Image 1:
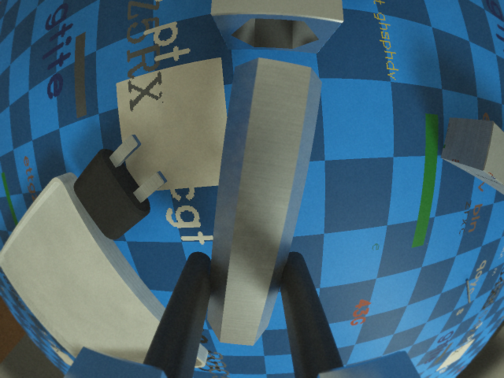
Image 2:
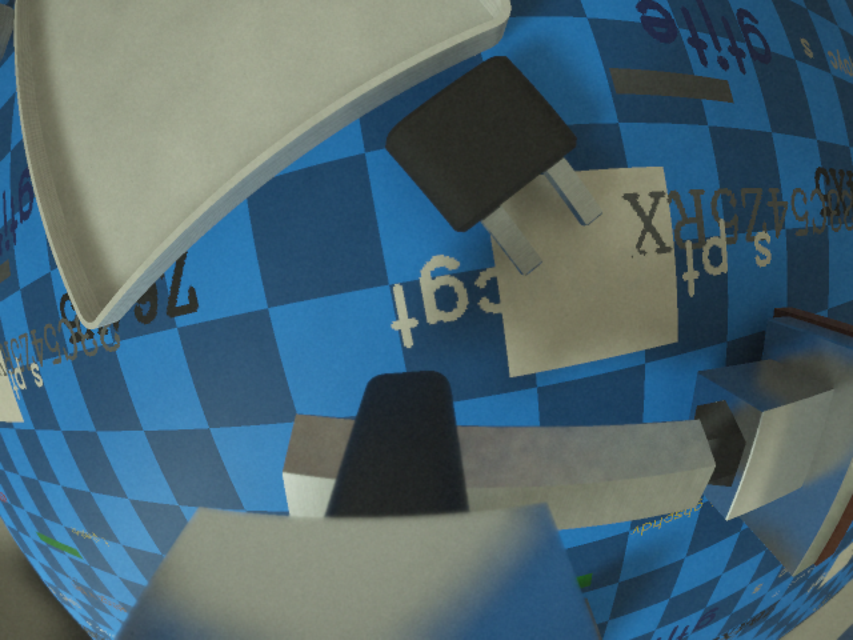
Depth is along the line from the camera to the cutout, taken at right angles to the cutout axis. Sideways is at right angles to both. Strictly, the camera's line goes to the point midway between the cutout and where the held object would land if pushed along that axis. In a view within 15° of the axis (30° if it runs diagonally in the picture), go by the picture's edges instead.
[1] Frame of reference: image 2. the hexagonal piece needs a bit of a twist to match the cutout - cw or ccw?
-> ccw
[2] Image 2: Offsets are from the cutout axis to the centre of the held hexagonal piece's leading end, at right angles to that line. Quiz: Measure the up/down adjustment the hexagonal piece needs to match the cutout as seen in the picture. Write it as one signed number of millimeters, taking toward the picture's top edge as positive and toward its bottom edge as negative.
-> +2.8 mm
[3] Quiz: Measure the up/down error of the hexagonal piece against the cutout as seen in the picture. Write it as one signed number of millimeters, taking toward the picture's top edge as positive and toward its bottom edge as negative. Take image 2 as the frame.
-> -2.8 mm
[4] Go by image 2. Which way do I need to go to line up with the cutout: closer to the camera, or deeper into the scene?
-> Deeper into the scene.
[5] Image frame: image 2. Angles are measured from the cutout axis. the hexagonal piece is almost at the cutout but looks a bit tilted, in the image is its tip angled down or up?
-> its tip is angled down.
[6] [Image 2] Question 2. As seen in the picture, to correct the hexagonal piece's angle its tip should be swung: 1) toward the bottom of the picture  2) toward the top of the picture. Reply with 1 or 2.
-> 2
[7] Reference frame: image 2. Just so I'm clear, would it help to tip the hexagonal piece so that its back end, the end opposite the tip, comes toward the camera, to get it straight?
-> No
